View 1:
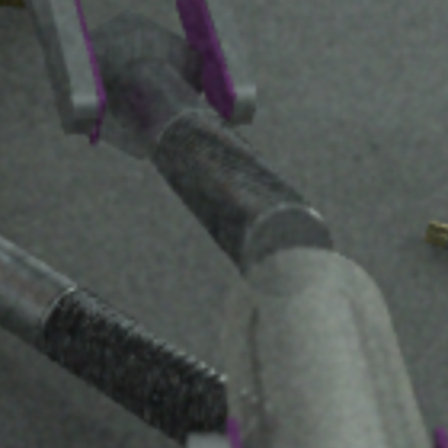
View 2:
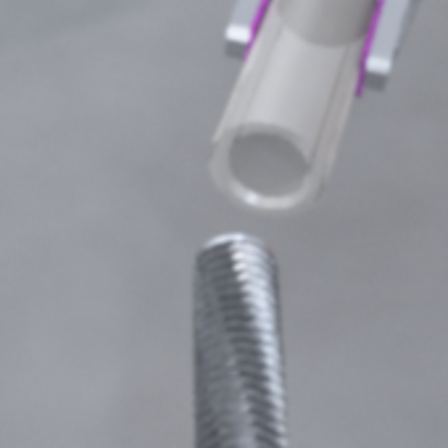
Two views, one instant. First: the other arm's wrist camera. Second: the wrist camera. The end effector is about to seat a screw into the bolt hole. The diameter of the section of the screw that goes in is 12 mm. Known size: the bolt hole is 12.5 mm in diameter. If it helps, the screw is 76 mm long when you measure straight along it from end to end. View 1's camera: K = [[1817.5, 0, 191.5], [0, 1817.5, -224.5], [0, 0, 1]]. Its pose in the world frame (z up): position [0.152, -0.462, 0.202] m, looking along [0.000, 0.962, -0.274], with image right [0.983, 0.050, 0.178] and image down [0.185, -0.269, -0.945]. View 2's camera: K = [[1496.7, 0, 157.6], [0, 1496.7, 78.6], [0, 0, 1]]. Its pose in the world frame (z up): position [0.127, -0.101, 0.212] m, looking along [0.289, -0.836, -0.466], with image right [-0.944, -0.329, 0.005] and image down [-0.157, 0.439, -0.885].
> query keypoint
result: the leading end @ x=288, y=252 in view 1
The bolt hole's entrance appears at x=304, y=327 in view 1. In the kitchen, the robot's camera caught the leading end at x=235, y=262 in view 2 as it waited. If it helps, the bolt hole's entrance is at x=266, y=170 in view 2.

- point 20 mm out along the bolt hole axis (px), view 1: x=289, y=254
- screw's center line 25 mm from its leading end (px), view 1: x=223, y=181
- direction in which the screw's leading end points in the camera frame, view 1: [0.29, 0.13, -0.95]
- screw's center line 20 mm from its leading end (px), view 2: x=239, y=373
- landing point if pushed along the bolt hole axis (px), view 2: x=267, y=171
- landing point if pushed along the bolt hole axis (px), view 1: x=303, y=327
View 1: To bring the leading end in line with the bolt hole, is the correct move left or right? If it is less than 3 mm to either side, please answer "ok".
ok
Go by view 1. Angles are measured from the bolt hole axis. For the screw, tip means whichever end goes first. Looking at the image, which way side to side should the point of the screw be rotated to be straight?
Left
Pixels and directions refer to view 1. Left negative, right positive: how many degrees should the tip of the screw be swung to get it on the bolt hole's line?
-15°
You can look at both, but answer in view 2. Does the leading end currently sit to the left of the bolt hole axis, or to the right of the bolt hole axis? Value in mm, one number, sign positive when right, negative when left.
0.1
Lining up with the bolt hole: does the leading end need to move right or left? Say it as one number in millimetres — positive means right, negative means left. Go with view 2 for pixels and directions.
-0.1
